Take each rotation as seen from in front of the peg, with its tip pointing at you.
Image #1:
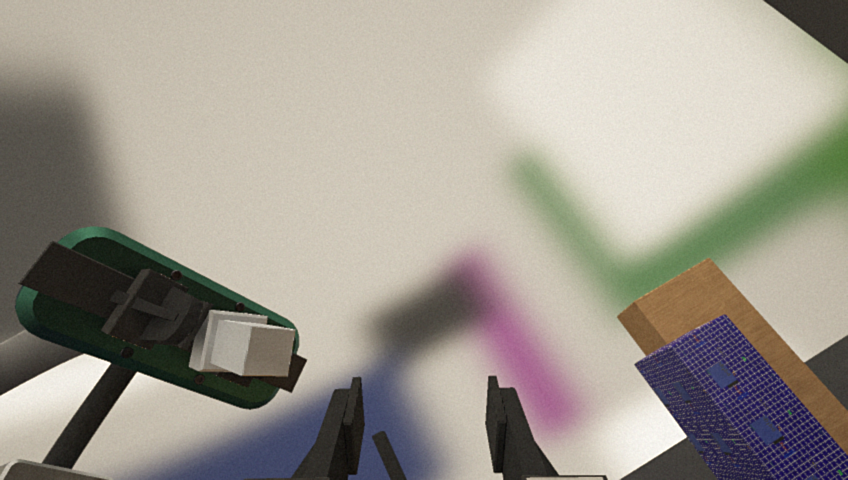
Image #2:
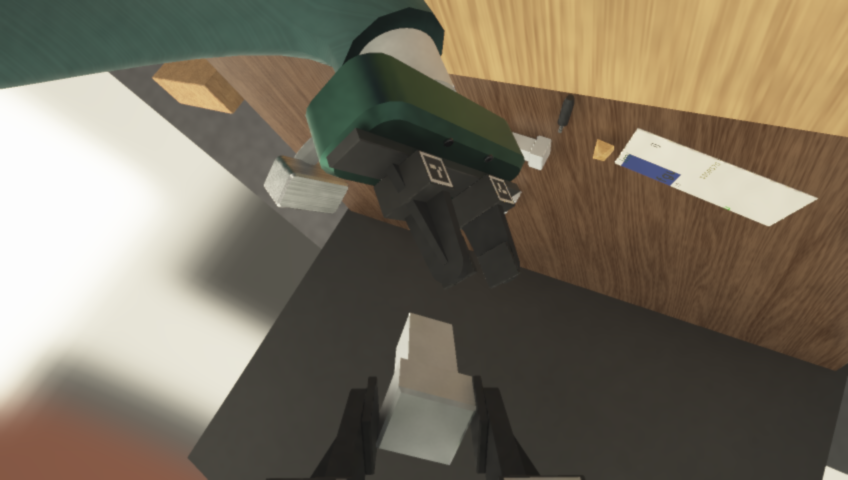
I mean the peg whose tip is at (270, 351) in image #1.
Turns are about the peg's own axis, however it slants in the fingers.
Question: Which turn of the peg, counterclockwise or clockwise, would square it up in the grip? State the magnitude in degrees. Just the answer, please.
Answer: Clockwise, 19 deg
